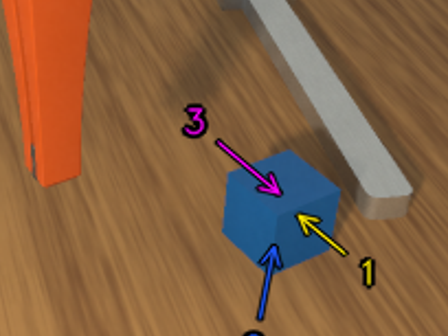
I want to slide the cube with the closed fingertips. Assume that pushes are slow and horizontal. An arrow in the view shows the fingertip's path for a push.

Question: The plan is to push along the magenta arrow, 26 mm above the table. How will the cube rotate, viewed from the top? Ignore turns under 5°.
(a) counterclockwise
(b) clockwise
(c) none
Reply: c
